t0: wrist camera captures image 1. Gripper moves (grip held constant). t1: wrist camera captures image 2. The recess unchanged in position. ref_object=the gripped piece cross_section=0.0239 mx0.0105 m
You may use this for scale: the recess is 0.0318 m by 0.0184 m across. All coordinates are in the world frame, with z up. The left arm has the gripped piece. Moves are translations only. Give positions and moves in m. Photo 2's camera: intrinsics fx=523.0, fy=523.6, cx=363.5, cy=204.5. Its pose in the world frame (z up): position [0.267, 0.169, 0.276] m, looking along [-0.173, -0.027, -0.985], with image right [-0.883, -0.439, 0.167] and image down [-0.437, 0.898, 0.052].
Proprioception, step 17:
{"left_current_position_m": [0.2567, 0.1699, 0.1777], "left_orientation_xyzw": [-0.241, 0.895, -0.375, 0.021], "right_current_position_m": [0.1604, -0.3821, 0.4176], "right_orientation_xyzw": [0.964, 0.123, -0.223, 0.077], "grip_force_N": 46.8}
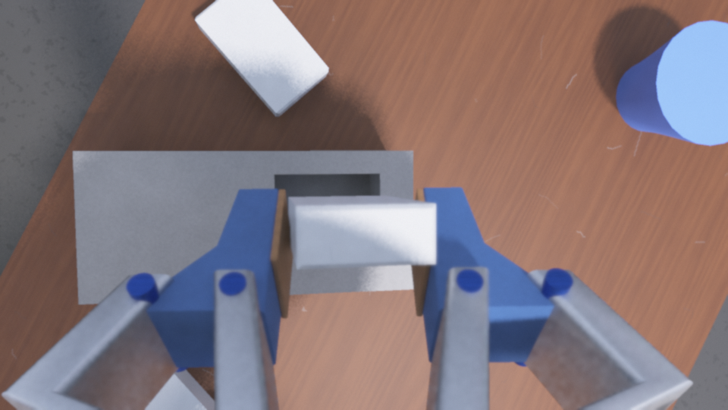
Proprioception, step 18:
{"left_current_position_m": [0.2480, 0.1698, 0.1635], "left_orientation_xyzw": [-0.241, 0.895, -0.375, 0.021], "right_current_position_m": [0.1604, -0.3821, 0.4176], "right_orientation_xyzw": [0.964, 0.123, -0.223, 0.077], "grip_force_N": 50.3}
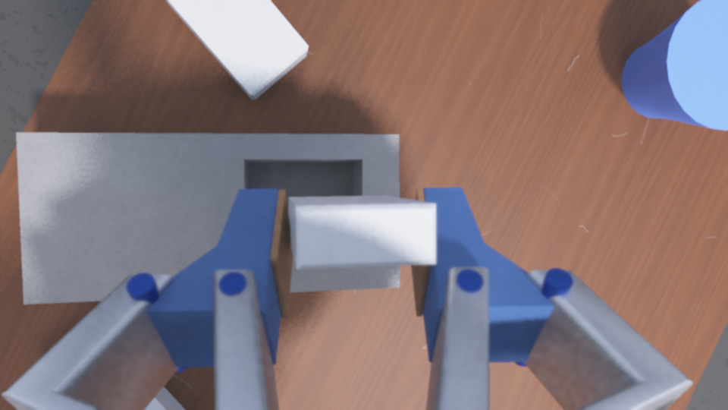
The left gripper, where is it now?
[0.2480, 0.1698, 0.1635]
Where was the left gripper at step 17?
[0.2567, 0.1699, 0.1777]
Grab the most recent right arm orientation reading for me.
[0.964, 0.123, -0.223, 0.077]
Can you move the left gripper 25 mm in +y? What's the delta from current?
[0.0000, 0.0250, 0.0000]
